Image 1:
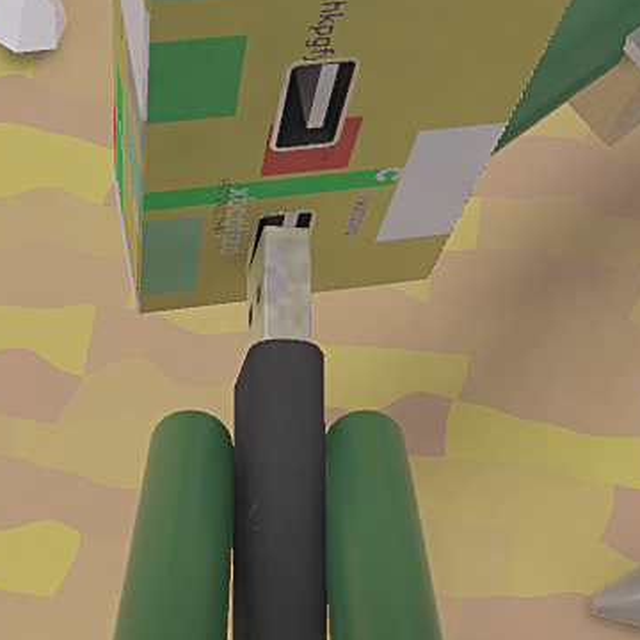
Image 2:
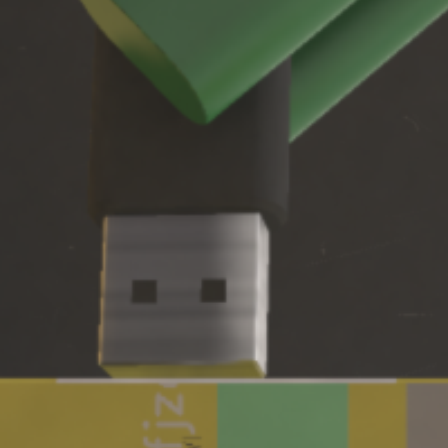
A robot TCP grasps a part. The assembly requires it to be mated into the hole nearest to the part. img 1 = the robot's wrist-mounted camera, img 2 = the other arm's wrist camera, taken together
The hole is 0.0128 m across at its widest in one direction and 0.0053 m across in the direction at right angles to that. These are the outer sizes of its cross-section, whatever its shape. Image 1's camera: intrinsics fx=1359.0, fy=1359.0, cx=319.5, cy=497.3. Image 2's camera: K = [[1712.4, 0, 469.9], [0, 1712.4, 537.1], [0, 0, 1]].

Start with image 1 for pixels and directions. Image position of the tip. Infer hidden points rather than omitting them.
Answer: (277, 253)
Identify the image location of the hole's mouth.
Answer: (279, 243)
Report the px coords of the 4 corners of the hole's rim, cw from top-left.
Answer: (259, 217), (313, 211), (296, 267), (247, 273)
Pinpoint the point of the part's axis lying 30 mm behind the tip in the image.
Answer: (277, 548)
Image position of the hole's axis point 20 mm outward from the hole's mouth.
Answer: (316, 429)
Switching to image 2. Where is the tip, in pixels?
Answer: (183, 372)
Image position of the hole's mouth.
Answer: (145, 401)
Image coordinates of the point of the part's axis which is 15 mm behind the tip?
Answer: (189, 185)
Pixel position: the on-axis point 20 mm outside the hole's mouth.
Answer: (145, 137)
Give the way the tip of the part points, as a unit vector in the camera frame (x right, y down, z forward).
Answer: [0.00, 0.98, -0.18]
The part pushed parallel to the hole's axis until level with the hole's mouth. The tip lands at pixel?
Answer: (183, 402)
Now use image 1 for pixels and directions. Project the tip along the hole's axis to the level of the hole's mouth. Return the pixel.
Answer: (273, 232)
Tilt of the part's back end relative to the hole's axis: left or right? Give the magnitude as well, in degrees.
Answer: Left, 10°
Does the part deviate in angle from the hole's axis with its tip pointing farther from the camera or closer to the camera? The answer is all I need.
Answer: Farther
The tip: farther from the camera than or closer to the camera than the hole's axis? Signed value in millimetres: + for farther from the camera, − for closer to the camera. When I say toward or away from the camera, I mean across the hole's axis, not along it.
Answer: -2.8
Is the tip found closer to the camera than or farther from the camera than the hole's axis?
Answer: Closer
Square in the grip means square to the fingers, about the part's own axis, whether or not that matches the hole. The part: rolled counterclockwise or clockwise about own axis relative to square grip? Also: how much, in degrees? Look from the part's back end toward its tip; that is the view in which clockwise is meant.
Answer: Clockwise, 9°
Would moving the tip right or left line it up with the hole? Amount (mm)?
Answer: Right, 0.4 mm
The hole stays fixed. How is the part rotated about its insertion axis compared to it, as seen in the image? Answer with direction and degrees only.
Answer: clockwise 3 degrees
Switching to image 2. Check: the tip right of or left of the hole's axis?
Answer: Right
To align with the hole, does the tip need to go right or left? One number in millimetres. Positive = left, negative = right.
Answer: 2.8
